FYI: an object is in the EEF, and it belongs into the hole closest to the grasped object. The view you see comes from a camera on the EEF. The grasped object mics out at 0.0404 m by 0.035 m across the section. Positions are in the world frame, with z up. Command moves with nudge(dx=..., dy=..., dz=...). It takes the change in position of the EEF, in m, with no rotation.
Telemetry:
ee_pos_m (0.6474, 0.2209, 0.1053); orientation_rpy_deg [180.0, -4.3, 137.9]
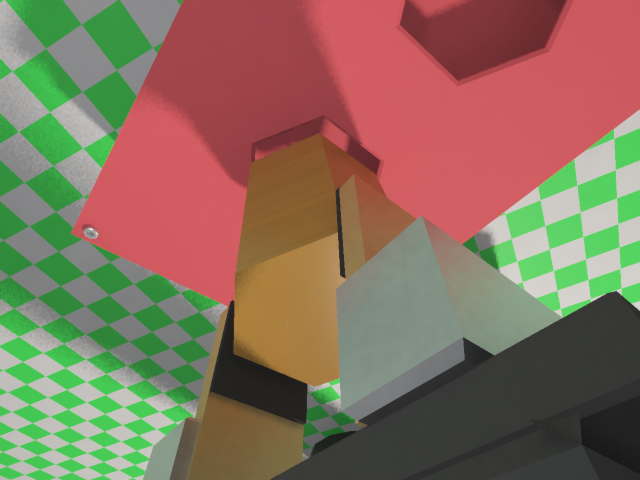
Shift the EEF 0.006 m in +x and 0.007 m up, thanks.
nudge(dx=0.0060, dy=0.0000, dz=0.0070)
